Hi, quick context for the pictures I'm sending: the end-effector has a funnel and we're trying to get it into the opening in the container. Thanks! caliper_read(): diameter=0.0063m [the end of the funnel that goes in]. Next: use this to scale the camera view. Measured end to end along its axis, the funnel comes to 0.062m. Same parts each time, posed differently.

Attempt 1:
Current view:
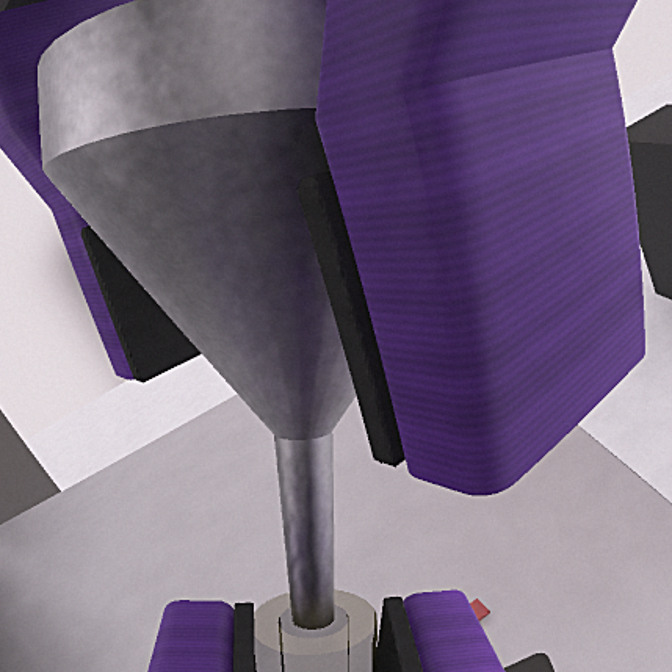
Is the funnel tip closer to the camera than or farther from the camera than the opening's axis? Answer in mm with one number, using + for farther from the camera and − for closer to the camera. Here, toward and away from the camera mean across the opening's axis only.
0.0
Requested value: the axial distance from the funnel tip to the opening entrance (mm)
0.2 mm

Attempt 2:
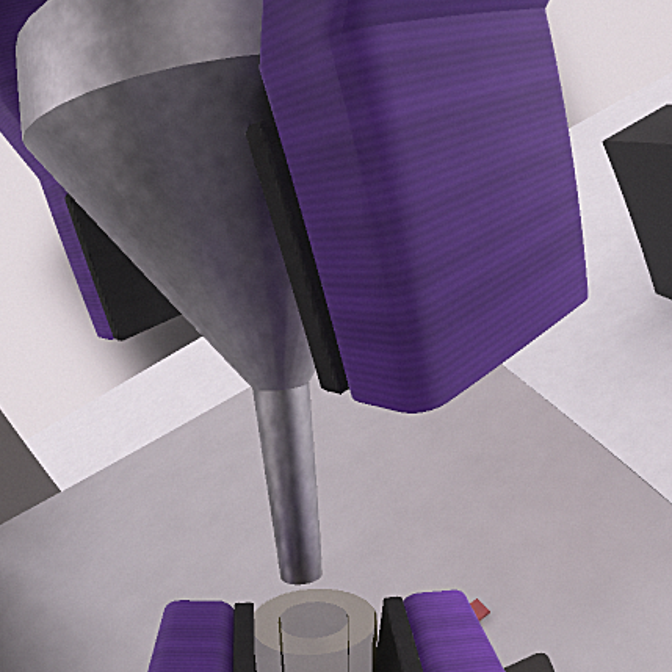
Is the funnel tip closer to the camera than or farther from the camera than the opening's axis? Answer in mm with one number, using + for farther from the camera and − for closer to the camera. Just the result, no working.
2.6
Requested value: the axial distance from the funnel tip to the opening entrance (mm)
4.8 mm

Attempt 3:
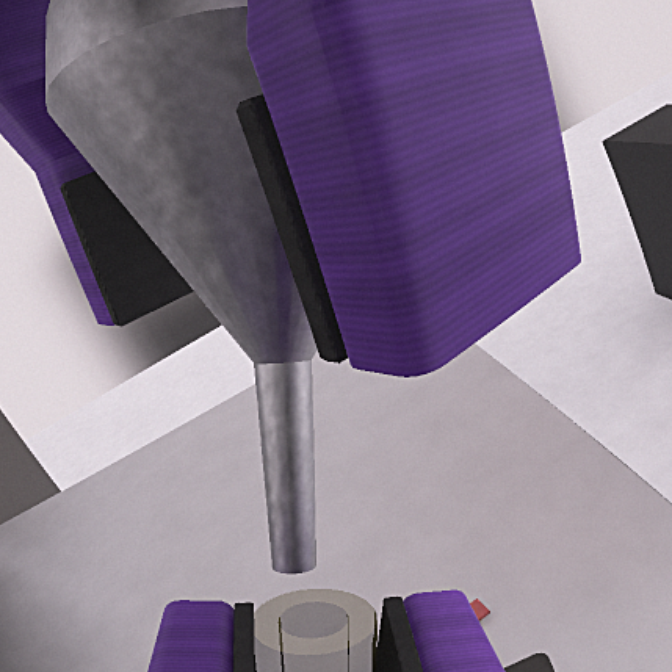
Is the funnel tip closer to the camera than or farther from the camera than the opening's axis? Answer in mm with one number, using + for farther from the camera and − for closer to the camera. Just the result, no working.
-0.3
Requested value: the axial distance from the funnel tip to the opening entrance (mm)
7.6 mm
